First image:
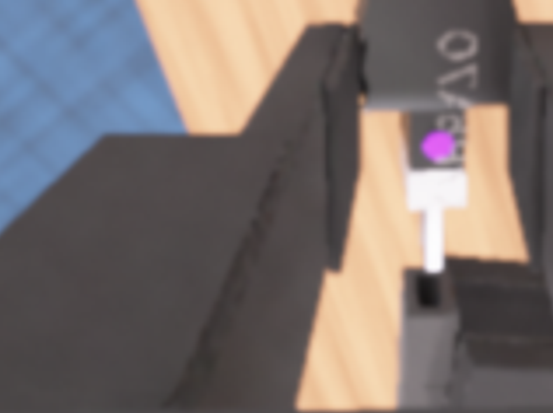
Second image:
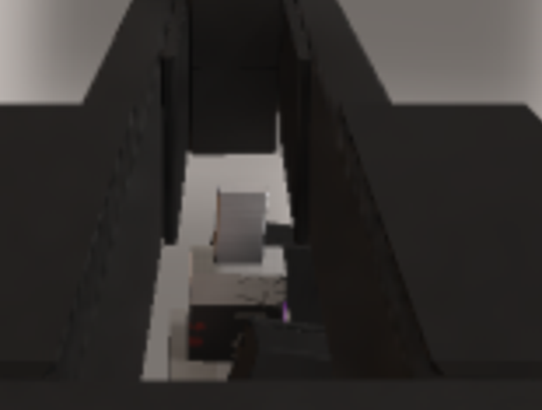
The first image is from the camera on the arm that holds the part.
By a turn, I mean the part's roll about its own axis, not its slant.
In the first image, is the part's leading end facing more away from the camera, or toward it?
Away
